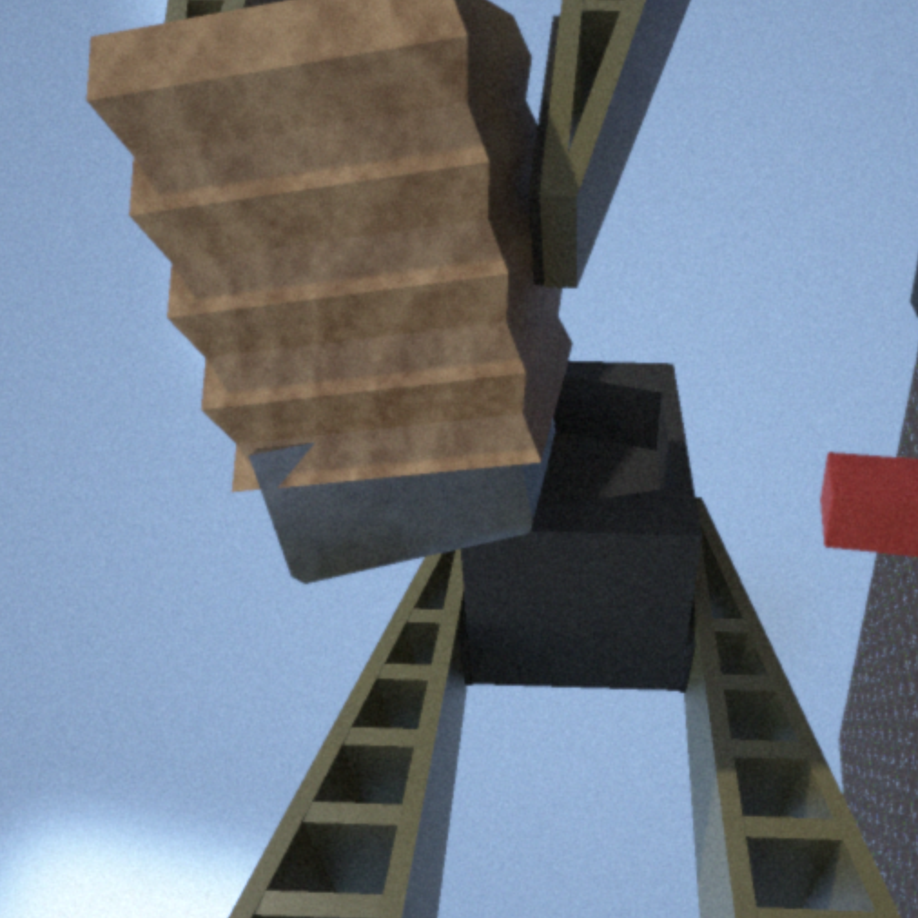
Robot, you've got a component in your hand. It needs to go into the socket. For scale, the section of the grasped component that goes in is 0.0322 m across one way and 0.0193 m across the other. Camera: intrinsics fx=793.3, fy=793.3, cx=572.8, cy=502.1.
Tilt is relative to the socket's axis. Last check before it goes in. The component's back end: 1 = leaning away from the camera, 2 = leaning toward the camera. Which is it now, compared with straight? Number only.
1
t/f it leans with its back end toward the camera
false
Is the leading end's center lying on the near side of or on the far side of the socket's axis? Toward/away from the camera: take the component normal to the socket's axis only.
Near side
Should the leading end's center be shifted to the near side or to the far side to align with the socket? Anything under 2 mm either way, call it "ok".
Far side
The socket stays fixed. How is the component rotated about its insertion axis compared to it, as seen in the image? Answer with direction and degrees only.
clockwise 2 degrees
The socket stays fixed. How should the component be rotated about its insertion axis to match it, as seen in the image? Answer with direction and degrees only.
counterclockwise 2 degrees
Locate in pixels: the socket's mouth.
(583, 433)
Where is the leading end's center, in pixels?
(450, 492)
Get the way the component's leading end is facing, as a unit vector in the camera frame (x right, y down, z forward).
[0.14, 0.89, 0.44]
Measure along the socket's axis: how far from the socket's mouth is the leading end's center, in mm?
4.2 mm
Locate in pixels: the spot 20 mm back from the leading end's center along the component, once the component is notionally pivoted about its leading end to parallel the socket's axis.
(432, 298)
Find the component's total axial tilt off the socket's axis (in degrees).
14
